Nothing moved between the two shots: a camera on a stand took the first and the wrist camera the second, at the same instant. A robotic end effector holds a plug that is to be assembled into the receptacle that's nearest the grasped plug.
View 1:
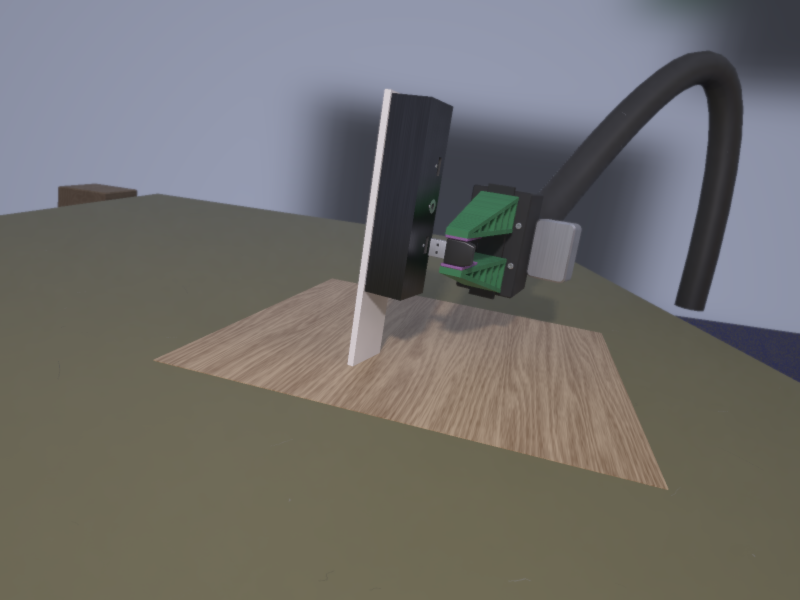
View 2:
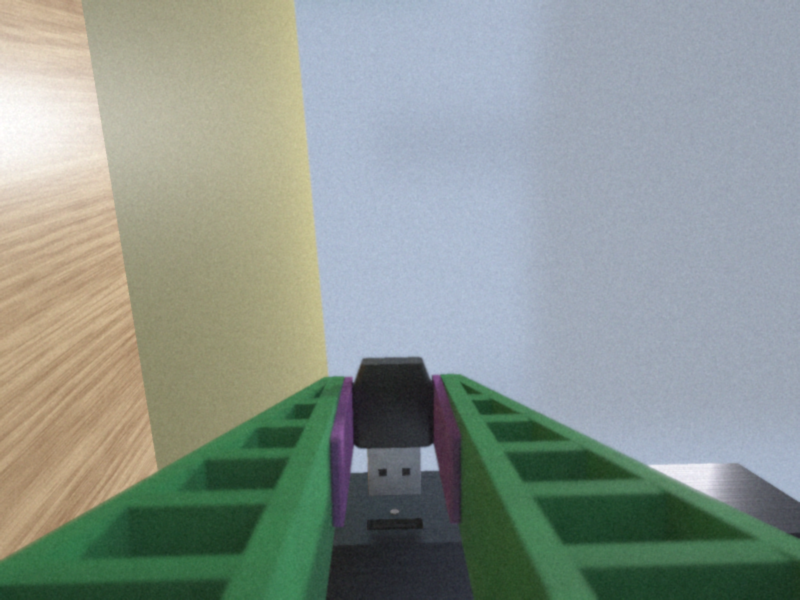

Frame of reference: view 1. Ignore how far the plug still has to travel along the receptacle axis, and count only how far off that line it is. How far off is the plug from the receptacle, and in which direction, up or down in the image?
0.6 mm down
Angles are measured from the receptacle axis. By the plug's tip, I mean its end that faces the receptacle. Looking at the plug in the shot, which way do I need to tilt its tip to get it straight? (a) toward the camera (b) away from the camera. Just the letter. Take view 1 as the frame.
b
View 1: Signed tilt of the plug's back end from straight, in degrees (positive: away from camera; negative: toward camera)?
+3°
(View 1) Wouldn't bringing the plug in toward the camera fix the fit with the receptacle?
No
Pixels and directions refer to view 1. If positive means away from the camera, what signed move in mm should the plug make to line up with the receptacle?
+4.9 mm
